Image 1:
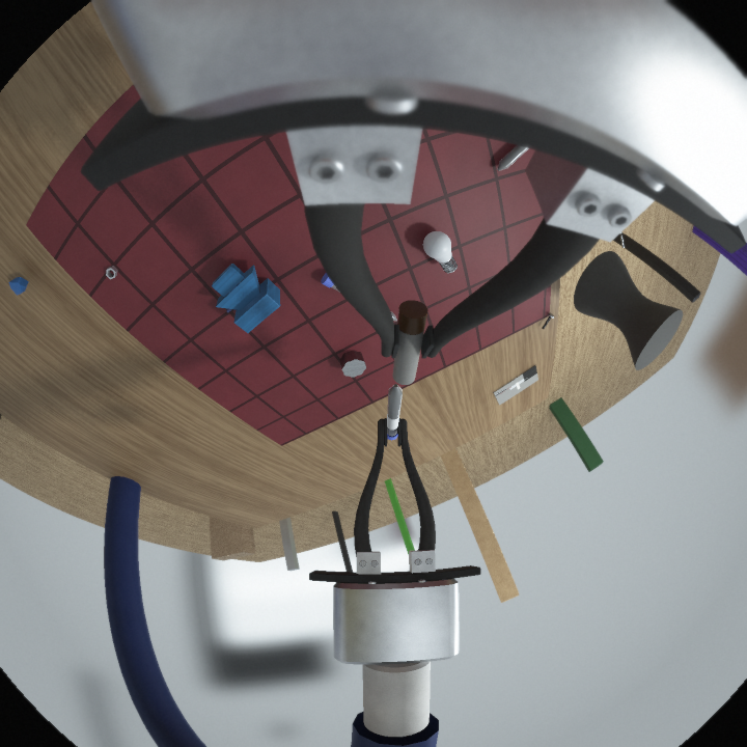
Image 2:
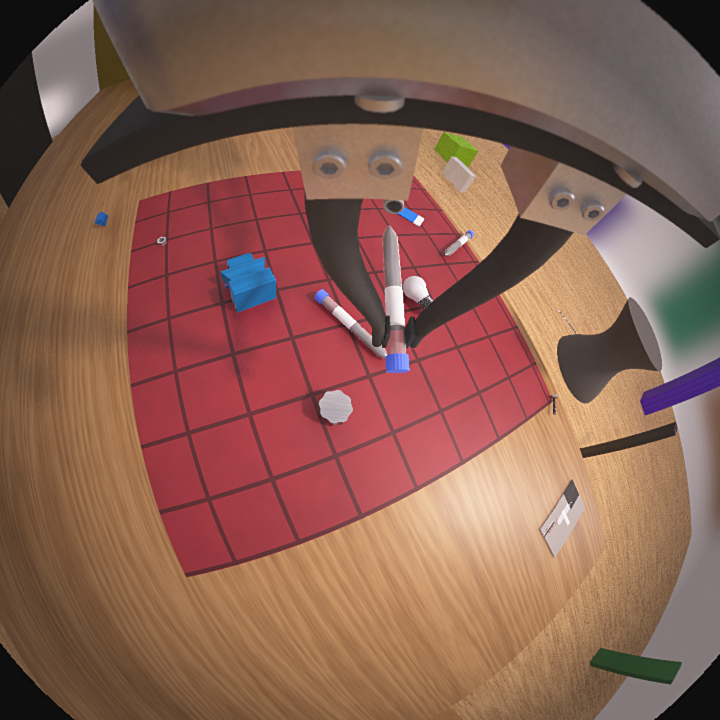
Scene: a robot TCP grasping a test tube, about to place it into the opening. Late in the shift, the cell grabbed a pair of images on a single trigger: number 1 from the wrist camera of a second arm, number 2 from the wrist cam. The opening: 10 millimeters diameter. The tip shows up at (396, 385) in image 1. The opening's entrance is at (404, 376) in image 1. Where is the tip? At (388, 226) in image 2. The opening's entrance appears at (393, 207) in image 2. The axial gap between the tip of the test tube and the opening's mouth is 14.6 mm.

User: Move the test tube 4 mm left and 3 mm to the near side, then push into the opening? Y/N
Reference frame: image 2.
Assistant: No. That move goes the wrong way. Swing the test tube's back end 6 degrees to the near side, pivoting on its tip. Shift the test tube 4 mm right and 3 mm to the near side. Then guide it straight in.
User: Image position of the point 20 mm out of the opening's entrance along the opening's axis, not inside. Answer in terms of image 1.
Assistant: (401, 395)
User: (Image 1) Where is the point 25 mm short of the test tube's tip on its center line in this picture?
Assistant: (394, 403)
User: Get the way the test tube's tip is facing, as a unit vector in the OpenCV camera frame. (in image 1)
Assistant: [-0.01, -0.51, -0.86]
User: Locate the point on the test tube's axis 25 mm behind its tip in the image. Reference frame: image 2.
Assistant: (391, 260)
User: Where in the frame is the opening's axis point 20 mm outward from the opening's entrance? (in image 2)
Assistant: (395, 229)
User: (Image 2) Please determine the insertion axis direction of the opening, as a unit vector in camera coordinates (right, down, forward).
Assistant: [0.01, -0.96, 0.28]
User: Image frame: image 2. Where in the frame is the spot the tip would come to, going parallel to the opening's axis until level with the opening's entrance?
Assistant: (387, 210)
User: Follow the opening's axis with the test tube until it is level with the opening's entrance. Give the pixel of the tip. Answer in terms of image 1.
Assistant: (397, 371)
